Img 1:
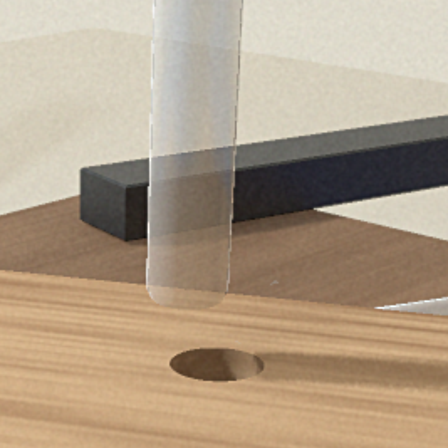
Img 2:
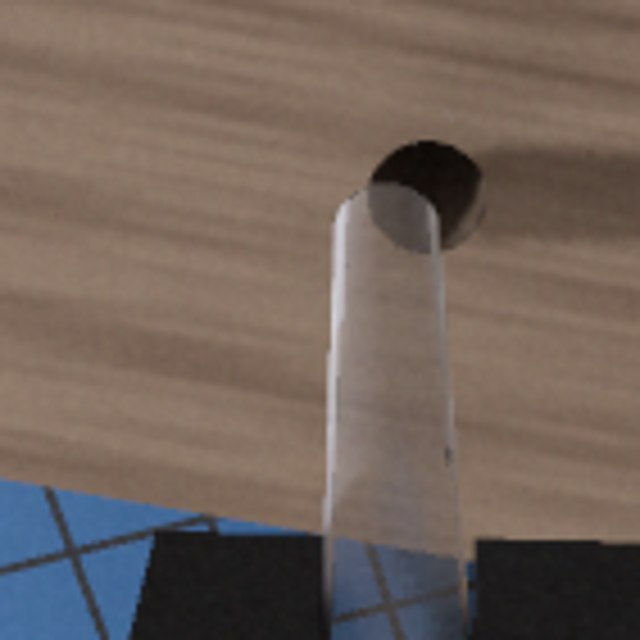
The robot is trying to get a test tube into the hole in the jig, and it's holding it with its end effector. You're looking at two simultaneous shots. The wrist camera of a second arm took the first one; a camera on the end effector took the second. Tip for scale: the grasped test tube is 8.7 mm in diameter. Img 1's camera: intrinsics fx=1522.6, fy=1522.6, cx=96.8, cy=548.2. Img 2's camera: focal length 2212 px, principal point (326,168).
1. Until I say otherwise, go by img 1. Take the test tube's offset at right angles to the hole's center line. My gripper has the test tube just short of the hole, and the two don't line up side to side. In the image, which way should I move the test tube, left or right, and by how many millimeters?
Right, 3.4 mm
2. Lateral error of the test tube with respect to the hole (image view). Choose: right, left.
Left
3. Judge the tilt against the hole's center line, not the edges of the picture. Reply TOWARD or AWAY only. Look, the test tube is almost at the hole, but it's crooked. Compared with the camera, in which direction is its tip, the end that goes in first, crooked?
AWAY
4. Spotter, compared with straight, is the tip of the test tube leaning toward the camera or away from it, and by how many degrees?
Away from the camera, 3°
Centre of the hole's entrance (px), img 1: (216,364)
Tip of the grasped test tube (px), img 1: (187,296)
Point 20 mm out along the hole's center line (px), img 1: (223,179)
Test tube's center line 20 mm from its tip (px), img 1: (194,106)
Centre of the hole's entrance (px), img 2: (427,197)
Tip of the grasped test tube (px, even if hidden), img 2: (386,226)
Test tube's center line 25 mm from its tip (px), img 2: (390,368)
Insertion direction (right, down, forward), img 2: [0.03, -0.33, 0.94]
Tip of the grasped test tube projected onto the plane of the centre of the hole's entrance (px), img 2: (387,195)
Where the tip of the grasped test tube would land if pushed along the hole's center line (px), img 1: (185,362)
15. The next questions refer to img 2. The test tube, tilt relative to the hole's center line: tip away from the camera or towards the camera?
Towards
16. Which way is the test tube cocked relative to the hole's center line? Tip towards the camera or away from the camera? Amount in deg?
3° towards
